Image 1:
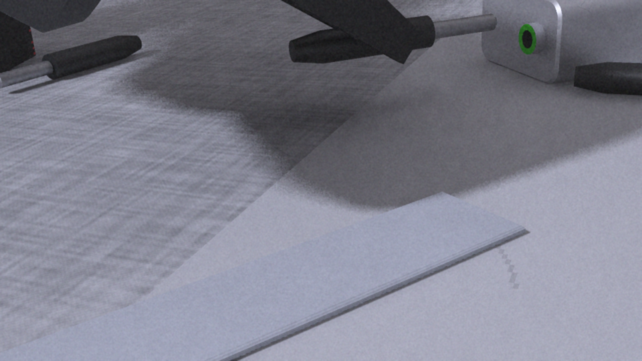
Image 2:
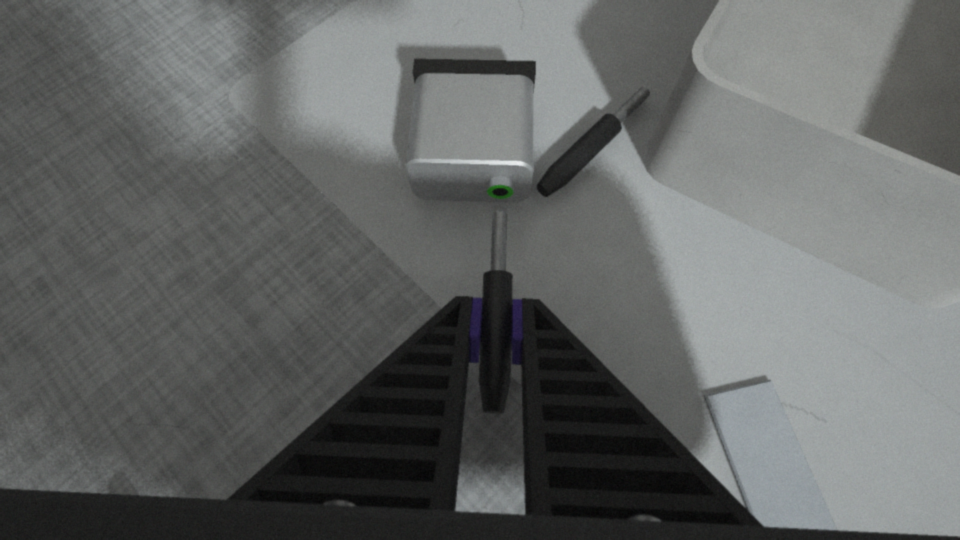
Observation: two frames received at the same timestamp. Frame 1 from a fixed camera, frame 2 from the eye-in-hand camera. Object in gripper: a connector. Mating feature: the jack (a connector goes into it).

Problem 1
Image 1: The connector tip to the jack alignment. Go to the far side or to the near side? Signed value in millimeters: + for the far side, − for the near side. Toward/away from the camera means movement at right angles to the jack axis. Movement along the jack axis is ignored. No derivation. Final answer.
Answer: 1.5
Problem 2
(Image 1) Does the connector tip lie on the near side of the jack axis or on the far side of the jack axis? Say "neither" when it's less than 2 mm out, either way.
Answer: neither
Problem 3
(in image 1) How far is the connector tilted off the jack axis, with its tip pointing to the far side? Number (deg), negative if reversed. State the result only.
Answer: 0
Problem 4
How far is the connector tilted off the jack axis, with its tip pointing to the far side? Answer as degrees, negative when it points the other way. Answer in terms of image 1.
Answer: 0
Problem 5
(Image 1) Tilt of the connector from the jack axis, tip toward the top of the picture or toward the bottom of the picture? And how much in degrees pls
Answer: 1° up
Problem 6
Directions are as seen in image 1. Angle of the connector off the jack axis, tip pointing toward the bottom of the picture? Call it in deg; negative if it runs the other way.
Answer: -1
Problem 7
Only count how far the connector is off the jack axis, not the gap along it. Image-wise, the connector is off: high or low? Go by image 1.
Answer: High
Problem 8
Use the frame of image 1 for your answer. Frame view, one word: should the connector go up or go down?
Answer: down
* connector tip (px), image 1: (493, 21)
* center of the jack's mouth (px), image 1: (527, 39)
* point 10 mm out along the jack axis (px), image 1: (492, 44)
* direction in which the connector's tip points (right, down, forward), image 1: [0.94, -0.19, 0.29]
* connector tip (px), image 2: (500, 212)
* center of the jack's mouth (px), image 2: (500, 191)
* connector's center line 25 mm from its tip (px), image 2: (497, 301)
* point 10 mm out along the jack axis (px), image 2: (499, 223)
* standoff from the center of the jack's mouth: 9.9 mm
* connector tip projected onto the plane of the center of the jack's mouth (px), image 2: (501, 181)
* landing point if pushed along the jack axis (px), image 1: (528, 17)
